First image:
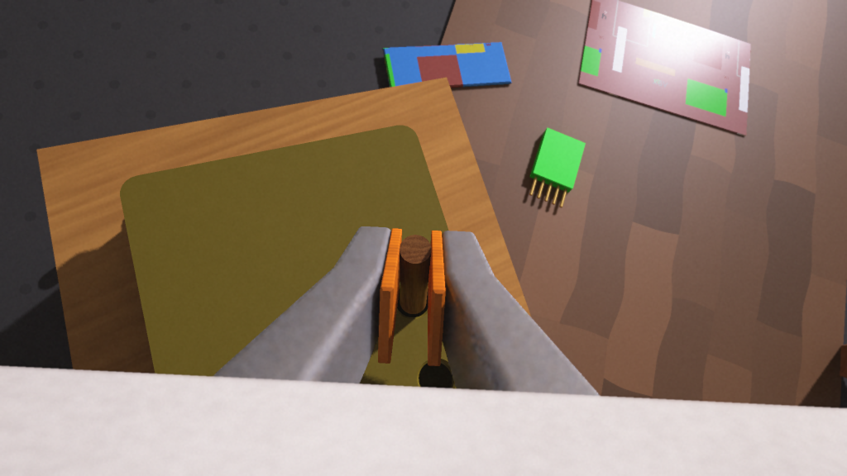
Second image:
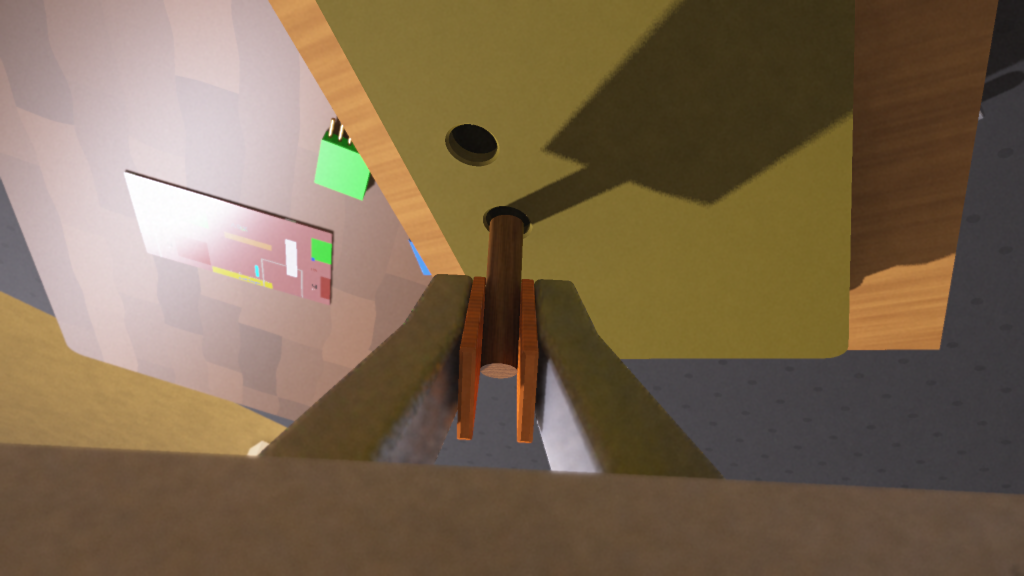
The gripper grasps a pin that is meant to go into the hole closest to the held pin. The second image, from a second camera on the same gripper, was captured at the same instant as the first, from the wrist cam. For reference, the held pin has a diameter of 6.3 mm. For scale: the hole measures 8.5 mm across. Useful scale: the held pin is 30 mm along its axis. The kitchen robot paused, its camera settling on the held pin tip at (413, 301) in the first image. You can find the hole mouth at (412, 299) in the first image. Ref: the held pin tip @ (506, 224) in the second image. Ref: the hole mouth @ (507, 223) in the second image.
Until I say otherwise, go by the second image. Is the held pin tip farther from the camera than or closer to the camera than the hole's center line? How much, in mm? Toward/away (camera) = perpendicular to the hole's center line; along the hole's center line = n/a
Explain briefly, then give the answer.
The second image: leading end at (506, 224), hole at (507, 223)
The first image: leading end at (413, 301), hole at (412, 299)
Let g be the gap along the axis, d the offset away from the second image's camera, and s the offset to the right in the second image
s ≈ -0.1 mm
In the second image it looks 0.2 mm out along the axis: 0.76 g + 0.65 d = 0.2
In the first image it looks -0.3 mm out along the axis: 0.28 g + 0.86 d - 0.42 s = -0.3
Solving: g = 0.8 mm, d = -0.7 mm
=> Closer, 0.7 mm
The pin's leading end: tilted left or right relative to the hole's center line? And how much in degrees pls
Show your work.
Leading end at (506, 224)
20 mm back along its center line: (501, 319)
If it were straight, that would be at (483, 309)
The difference has a component of 20.7 px right
At about 5.78 px/mm, that's 20.7 / 5.78 = 3.6 mm
Its tail end leans asin(3.6 / 20) = 10° that way, so its leading end points left
=> Left, 10°
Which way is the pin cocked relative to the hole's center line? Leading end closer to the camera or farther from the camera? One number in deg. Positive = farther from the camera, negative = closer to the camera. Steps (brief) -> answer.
If it were straight, the pin would be seen about 49° from end-on
It's seen about 56° from end-on
Its tail end leans 56 - 49 = 7° farther from the camera, so its leading end points closer to the camera
=> -7
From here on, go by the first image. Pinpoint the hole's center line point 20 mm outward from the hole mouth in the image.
(428, 279)
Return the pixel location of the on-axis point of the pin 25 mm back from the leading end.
(415, 258)
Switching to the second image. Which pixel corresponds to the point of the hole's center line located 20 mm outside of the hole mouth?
(484, 308)
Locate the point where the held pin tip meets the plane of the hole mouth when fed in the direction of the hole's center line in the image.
(507, 221)
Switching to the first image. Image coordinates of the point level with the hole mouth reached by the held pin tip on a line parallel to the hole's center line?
(412, 302)
